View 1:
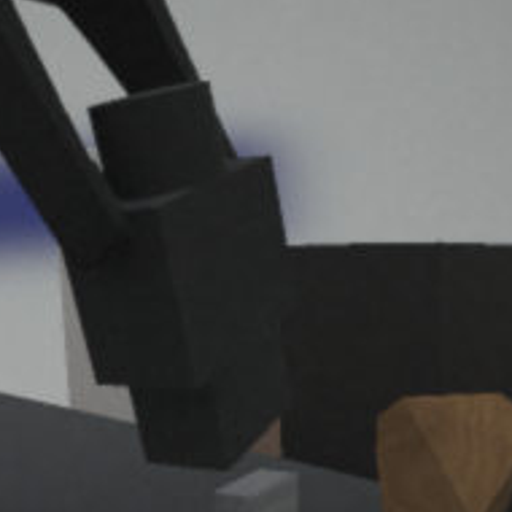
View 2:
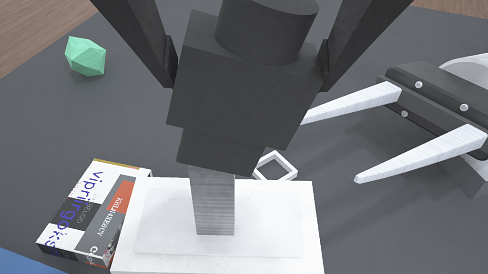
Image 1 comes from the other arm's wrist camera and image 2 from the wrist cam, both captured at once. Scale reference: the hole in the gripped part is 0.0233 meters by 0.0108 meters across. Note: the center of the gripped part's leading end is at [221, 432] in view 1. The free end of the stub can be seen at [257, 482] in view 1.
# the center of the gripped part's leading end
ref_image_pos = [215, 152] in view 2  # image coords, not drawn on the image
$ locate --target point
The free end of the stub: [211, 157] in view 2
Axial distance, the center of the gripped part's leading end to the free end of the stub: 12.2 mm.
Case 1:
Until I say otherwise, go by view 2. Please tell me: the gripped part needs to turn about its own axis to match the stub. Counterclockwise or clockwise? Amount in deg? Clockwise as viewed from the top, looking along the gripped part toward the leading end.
0°
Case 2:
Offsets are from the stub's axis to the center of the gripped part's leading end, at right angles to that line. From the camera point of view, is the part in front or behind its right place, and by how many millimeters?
In front, 8 mm
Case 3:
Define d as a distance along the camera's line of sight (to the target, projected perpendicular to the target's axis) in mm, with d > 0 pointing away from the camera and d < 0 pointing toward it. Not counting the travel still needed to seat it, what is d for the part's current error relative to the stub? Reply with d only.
-8
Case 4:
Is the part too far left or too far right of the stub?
right
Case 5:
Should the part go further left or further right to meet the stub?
left
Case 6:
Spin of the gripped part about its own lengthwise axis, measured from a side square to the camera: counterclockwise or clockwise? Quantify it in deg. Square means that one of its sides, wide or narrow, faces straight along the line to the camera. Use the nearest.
11° counterclockwise
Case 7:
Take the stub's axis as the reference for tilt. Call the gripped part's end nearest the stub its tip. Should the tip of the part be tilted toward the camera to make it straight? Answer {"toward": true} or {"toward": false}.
{"toward": true}
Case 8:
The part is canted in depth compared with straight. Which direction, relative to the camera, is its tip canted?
Away from the camera
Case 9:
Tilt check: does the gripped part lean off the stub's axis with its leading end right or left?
Left
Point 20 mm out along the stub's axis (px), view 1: [255, 399]
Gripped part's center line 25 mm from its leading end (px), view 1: [201, 333]
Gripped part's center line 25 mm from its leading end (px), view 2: [230, 113]
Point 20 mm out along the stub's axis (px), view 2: [209, 128]
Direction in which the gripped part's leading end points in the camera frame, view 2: [-0.29, 0.67, 0.68]
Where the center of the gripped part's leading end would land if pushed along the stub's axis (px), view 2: [216, 169]
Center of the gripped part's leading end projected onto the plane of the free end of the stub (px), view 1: [223, 482]
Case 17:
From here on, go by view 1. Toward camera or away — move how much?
1 mm toward the camera.
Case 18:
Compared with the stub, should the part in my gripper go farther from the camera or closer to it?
It should go closer to the camera.
